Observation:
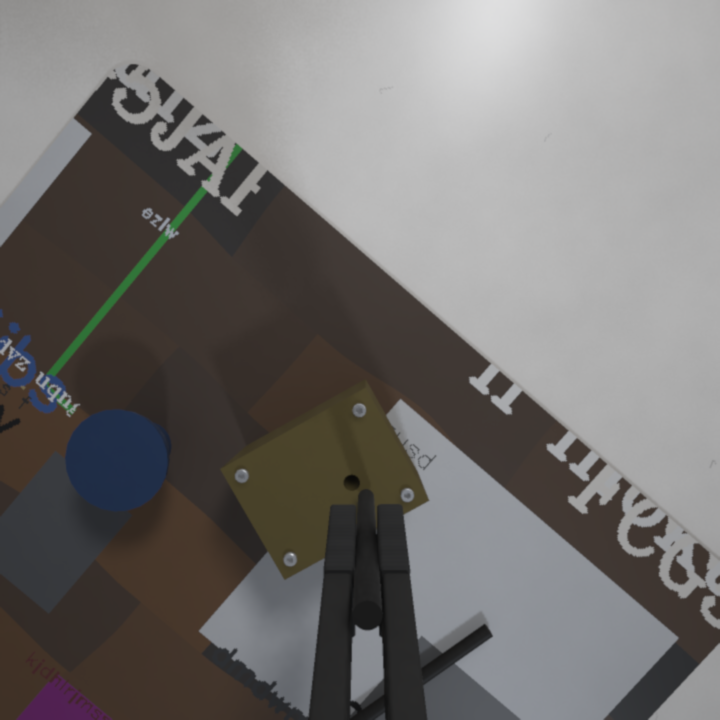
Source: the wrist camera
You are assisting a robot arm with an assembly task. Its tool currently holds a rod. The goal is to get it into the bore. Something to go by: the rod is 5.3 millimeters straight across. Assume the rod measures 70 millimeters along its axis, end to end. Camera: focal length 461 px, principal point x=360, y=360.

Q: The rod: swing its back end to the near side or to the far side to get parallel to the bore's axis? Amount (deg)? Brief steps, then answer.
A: If it were straight, the rod would be seen about 19° from end-on
It's seen about 17° from end-on
Its back end leans 19 - 17 = 2° to the near side, so its tip points to the far side
Final answer: Far side, 2 degrees
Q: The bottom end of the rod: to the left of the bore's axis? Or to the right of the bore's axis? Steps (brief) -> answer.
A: Tip at x=366, y=497, bore at x=351, y=482
Gap along the axis ≈ 2.8 mm
Pushed straight in, it lands at x=366, y=494
Its miss has a component of 14.8 px right
Scale that way ≈ 2.99 px/mm
Offset = 14.8 / 2.99 = 4.9 mm
Final answer: Right
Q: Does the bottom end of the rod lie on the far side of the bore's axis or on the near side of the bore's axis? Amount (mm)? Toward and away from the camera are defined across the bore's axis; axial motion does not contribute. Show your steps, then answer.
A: Tip at x=366, y=497, bore at x=351, y=482
Gap along the axis ≈ 2.8 mm
Pushed straight in, it lands at x=366, y=494
Its miss has a component of 10.8 px to the far side
Scale that way ≈ 2.95 px/mm
Offset = 10.8 / 2.95 = 3.7 mm
Final answer: Far side, 3.7 mm
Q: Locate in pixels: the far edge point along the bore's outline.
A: x=351, y=490
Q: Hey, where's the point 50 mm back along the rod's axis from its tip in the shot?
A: x=366, y=565
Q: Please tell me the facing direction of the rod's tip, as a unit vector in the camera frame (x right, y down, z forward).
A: [0.01, 0.00, 1.00]
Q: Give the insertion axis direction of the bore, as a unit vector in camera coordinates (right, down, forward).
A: [0.01, -0.04, 1.00]
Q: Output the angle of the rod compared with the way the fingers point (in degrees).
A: 19 degrees
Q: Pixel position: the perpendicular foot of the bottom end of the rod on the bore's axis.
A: x=351, y=485
